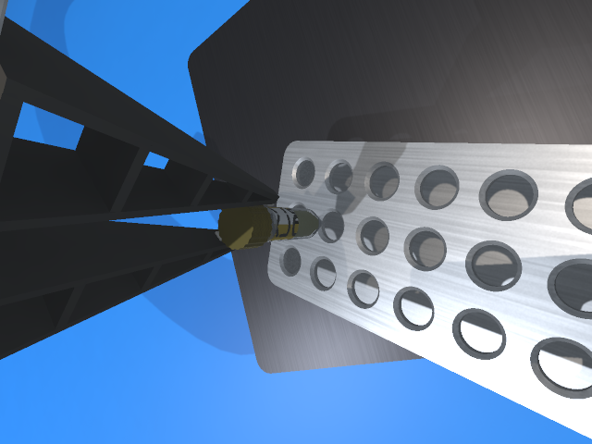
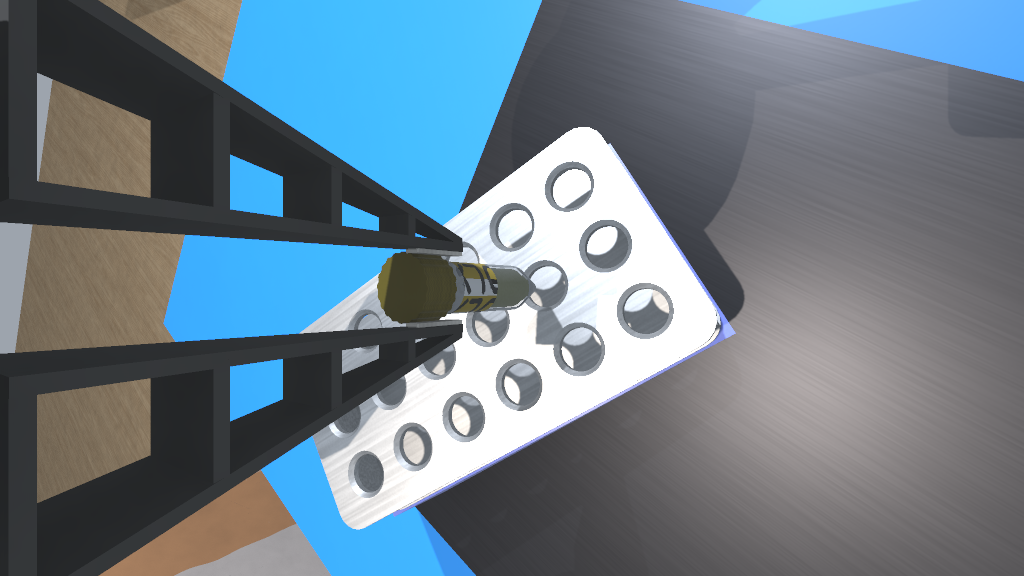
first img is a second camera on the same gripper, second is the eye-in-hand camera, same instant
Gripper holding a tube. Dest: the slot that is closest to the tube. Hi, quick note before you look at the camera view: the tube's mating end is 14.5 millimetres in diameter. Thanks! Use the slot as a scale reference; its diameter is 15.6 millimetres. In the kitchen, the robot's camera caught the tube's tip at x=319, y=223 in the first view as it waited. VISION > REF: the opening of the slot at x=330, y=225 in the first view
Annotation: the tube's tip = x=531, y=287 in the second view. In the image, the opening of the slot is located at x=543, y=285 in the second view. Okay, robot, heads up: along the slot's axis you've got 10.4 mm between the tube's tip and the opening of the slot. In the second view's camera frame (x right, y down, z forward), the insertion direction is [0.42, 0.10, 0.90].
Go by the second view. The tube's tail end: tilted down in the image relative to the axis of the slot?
Yes

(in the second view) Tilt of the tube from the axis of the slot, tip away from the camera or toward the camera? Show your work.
If it were straight, the tube would be seen about 23° from end-on
It's seen about 32° from end-on
Its tail end leans 32 - 23 = 9° away from the camera, so its tip points toward the camera
Answer: Toward

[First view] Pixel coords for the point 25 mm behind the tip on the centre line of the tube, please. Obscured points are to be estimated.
x=291, y=223

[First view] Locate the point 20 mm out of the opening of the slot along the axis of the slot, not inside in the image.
x=304, y=224

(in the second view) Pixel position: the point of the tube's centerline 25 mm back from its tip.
x=488, y=287

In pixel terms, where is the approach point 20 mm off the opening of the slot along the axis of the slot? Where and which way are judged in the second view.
x=522, y=279

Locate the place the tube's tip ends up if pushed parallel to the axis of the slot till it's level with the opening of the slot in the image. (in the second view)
x=542, y=290

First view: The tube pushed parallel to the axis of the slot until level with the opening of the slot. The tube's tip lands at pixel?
x=332, y=223
